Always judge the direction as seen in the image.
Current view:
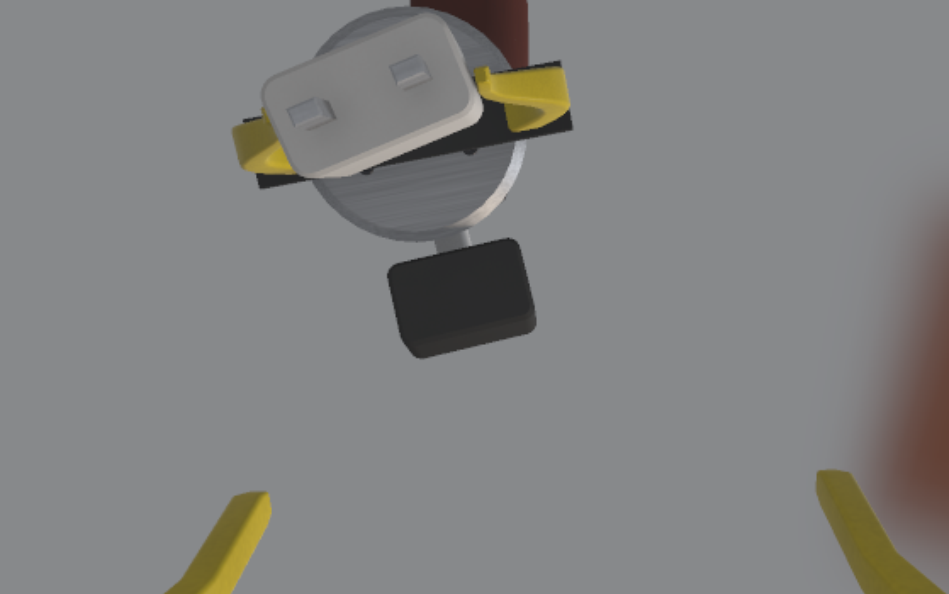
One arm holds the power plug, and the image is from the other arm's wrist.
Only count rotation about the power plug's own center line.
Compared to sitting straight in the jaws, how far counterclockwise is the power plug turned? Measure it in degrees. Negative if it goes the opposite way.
11
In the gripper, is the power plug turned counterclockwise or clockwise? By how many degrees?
11° counterclockwise
